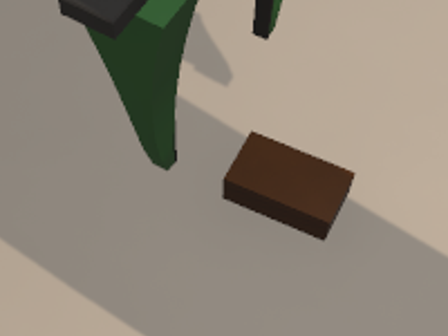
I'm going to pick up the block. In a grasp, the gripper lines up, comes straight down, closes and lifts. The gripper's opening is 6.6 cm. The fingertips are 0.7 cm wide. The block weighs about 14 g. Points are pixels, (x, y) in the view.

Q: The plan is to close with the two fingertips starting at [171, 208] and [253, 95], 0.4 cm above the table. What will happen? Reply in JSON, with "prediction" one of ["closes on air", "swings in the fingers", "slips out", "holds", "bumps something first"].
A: {"prediction": "closes on air"}
